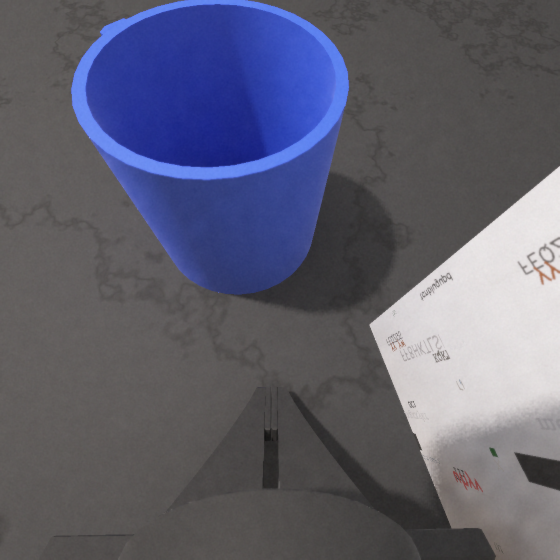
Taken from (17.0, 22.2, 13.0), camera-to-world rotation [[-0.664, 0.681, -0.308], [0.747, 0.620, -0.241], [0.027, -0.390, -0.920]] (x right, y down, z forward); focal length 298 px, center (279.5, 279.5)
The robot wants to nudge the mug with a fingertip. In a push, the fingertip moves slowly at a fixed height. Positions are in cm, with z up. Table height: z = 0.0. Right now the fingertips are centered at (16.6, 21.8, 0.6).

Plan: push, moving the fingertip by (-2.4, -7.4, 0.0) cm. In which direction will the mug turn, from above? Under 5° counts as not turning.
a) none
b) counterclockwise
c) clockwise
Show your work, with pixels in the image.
The push goes from (271, 391) to (189, 241).
In the image, it goes mostly up.
The center of mass is at (223, 173). Projected to the push's height, it's at (231, 211).
The push's line passes left of the center of mass.
Pushing up, left of the center of mass, turns it clockwise.
Answer: c
